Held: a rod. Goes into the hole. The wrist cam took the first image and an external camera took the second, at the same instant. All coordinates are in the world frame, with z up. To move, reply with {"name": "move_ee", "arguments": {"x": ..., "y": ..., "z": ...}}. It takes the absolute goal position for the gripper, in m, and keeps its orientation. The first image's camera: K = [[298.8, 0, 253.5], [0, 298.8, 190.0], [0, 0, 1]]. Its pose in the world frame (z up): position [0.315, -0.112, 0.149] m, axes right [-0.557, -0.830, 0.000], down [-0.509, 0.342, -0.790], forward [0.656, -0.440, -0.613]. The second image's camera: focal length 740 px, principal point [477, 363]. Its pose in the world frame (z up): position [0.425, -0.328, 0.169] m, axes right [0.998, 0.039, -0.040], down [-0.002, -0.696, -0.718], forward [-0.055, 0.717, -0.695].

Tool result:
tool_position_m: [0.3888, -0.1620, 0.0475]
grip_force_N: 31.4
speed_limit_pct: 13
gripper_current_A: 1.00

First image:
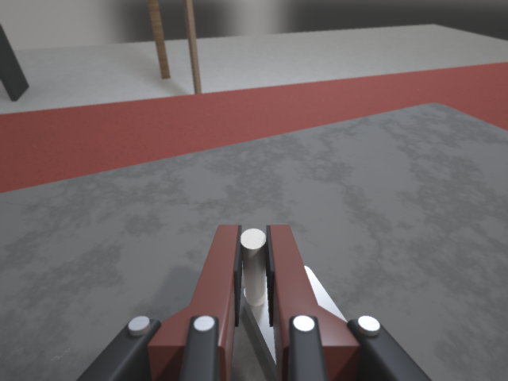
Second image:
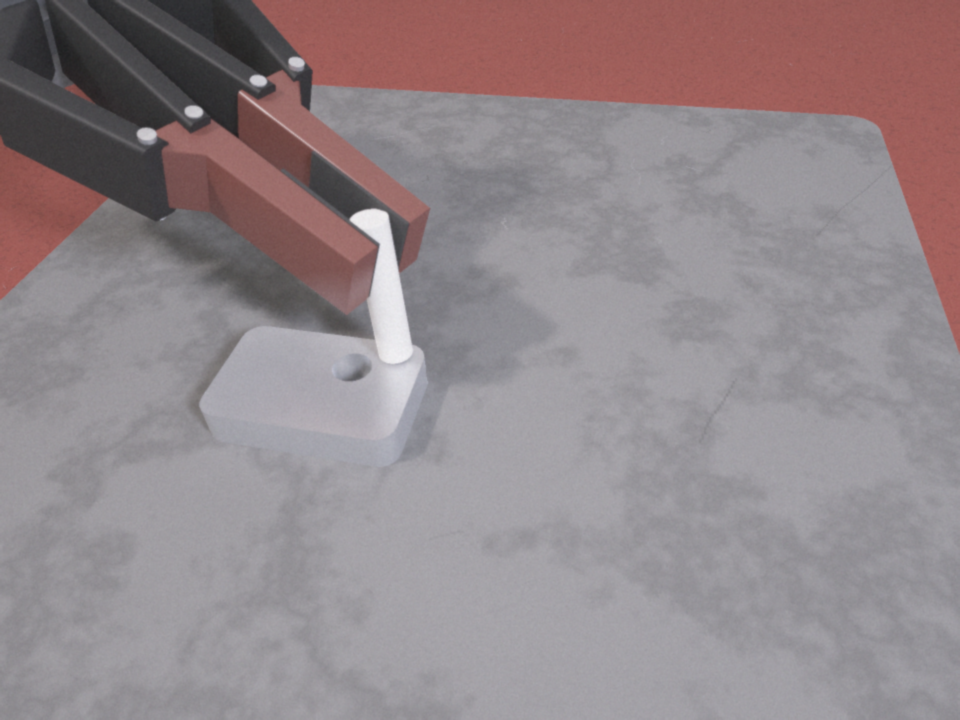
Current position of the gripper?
[0.3888, -0.1620, 0.0475]

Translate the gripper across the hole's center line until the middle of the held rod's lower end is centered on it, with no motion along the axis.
{"name": "move_ee", "arguments": {"x": 0.3760, "y": -0.1680, "z": 0.0475}}
